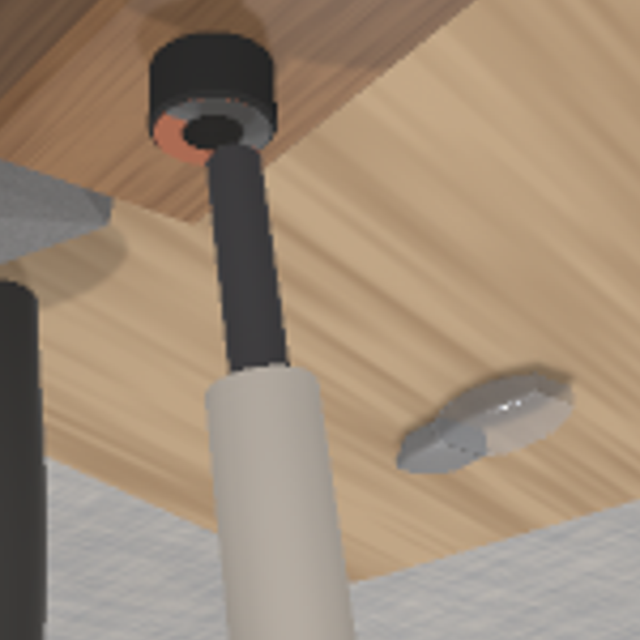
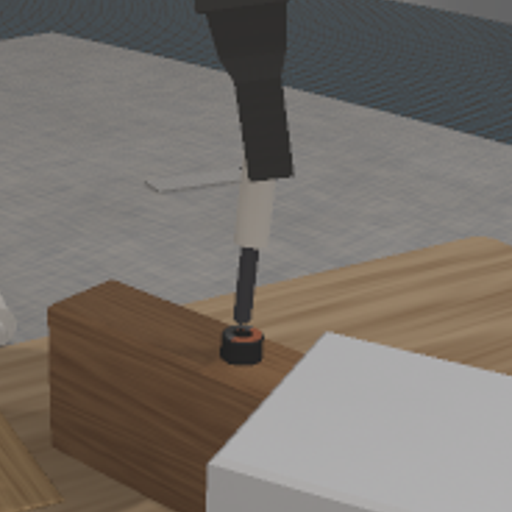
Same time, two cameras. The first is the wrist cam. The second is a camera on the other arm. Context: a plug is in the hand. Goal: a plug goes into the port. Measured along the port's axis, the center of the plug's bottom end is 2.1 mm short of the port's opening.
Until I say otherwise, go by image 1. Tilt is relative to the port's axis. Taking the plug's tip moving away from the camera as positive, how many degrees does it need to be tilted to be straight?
3°

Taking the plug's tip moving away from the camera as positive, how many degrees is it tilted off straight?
-3°

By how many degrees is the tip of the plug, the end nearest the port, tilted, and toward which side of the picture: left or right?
5° to the left
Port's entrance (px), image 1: [212, 132]
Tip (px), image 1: [232, 153]
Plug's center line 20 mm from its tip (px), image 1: [265, 420]
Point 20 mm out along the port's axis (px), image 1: [214, 388]
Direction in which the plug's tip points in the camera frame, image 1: [-0.15, -0.79, 0.60]
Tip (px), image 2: [241, 321]
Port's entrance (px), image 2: [242, 333]
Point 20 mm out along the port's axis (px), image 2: [248, 248]
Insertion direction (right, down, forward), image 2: [-0.08, 0.91, 0.40]
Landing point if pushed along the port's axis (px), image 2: [241, 330]
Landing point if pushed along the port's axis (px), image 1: [232, 129]
